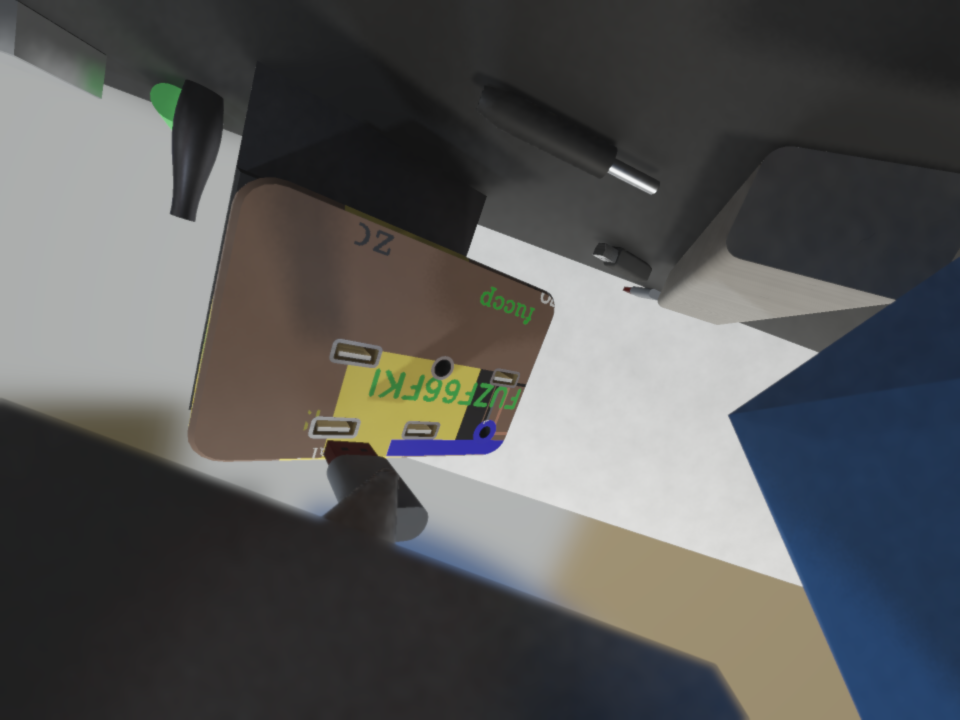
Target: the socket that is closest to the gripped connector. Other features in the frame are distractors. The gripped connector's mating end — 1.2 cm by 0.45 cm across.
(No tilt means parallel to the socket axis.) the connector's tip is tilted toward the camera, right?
no

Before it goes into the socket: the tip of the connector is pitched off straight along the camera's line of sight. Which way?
Away from the lens

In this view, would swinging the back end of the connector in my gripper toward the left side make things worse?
No

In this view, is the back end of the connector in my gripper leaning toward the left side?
No

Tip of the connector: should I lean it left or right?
Right.

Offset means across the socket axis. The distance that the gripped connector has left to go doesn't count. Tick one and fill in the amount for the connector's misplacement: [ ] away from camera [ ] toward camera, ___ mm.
Toward camera, 1 mm

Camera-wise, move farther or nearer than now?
Farther

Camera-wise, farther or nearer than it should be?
Nearer

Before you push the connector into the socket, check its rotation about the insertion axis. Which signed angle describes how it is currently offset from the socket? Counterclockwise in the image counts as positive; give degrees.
-3°

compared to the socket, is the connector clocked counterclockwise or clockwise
clockwise

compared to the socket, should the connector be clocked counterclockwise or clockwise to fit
counterclockwise
